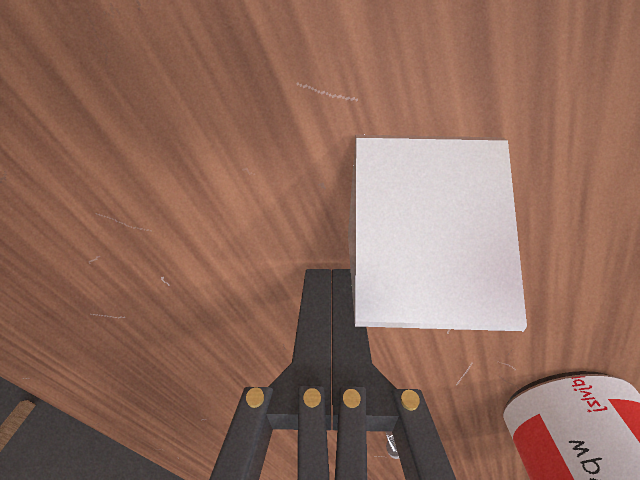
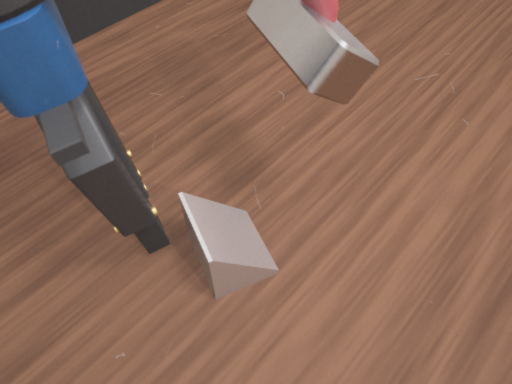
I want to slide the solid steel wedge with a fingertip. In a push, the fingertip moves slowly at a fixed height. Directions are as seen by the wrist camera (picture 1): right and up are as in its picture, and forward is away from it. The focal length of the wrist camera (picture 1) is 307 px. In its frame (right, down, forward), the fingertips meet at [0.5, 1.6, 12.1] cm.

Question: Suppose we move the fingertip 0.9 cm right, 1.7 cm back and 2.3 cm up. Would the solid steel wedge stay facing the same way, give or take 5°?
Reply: No.
